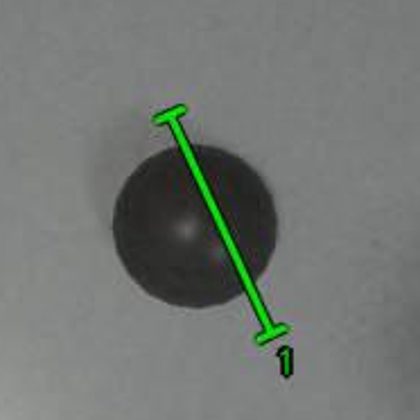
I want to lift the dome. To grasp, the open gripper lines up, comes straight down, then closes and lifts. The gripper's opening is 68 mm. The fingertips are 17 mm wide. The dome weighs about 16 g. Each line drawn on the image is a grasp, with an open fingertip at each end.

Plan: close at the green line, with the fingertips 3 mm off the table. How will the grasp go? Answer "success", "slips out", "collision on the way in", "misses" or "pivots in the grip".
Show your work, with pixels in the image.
Open fingertips: (170, 114) and (271, 333)
Way in: clear.
The fingers overlap it by 20 mm from their tips.
Width at the pads: 46 mm
Once gripped, the pads press on it about 10° from head-on.
Weight: about 16 g
Center of mass: (197, 220), 7 mm horizontally from the middle of where it's gripped
The pads can hold that.
Answer: success
